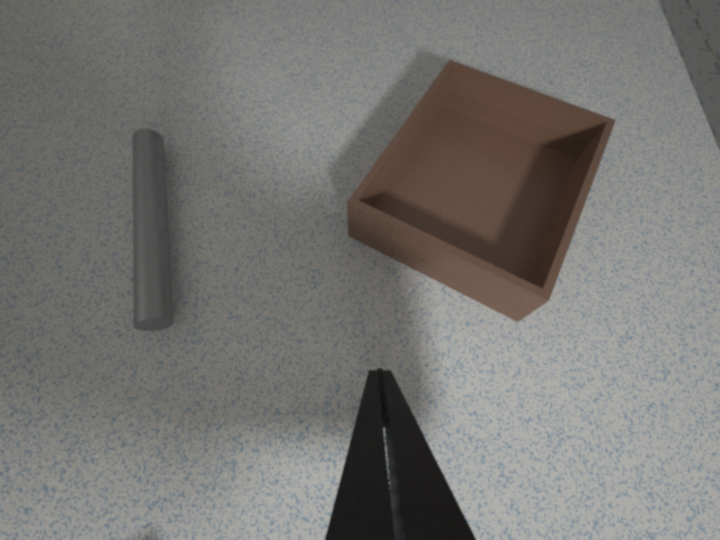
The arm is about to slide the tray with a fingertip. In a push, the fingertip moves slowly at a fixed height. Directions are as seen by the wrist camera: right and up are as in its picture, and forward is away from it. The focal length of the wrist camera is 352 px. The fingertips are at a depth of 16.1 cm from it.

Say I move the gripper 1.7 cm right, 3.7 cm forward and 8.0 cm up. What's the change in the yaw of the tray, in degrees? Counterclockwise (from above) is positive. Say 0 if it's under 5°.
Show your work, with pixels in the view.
The push goes from [379, 379] to [405, 216].
In the view, it goes mostly up.
The center of mass is at [477, 184]. Projected to the push's height, it's at [476, 188].
The push's line passes left of the center of mass.
Pushing up, left of the center of mass, turns it clockwise.
Answer: -12
